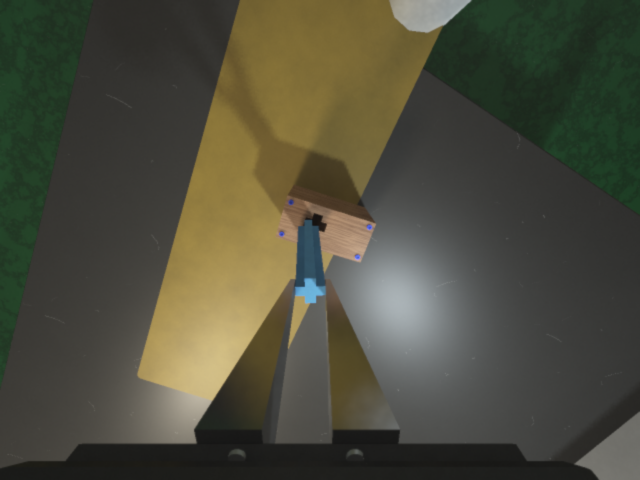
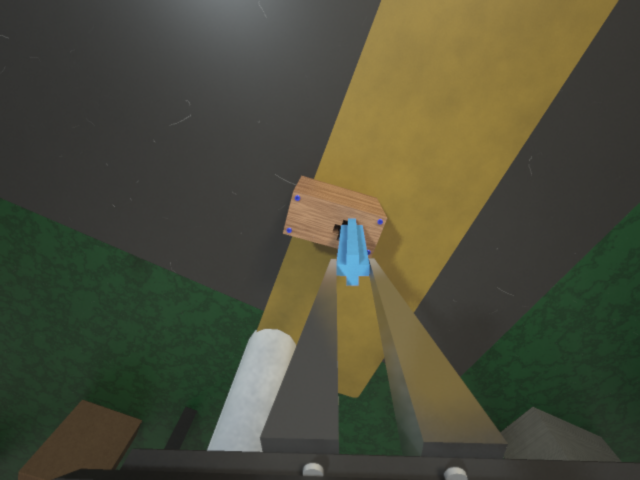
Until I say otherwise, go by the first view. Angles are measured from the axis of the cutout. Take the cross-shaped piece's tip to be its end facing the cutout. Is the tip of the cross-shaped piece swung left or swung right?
It's swung left.
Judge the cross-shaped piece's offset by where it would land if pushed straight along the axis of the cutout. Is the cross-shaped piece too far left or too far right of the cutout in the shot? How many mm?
Left, 7 mm
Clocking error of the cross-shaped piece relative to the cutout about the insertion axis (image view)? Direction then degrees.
CCW 18 deg
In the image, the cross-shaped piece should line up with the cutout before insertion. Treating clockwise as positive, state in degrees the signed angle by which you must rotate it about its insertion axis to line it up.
+18°
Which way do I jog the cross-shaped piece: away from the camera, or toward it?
toward
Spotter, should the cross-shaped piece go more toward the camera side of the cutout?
Yes
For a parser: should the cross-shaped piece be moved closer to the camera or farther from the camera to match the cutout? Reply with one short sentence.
It should be moved closer to the camera.
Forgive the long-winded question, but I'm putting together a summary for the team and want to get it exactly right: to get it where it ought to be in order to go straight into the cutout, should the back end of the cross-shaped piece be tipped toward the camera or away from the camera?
Toward
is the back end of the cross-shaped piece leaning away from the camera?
yes
